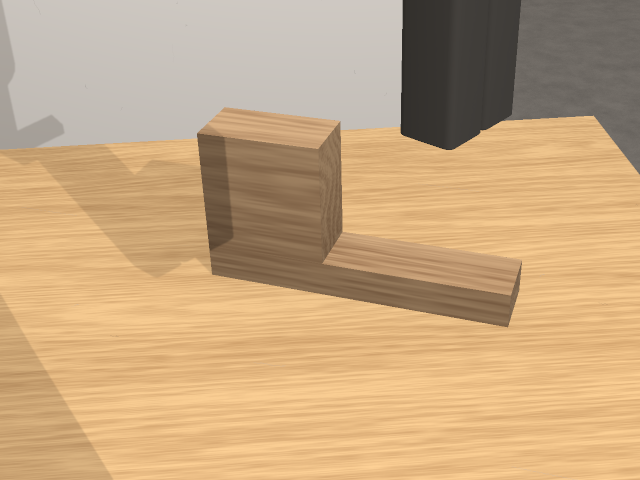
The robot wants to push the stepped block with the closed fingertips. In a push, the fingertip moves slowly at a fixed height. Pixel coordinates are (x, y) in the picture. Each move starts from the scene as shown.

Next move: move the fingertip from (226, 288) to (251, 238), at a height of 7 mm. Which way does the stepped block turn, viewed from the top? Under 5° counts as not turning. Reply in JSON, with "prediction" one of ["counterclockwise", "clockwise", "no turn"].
{"prediction": "clockwise"}

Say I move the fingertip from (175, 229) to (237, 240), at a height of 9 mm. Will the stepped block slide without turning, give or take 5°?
Yes

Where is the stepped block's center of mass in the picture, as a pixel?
(310, 219)

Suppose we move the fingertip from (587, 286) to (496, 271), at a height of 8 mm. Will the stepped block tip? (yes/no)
no

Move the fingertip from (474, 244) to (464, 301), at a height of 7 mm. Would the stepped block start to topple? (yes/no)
no

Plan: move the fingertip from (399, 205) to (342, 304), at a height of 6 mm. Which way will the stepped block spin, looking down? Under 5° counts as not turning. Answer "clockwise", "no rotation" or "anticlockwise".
clockwise

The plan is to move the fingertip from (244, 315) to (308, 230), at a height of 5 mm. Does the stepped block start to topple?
No.

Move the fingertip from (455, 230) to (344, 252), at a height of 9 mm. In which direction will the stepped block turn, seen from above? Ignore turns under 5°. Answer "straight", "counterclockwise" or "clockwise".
clockwise
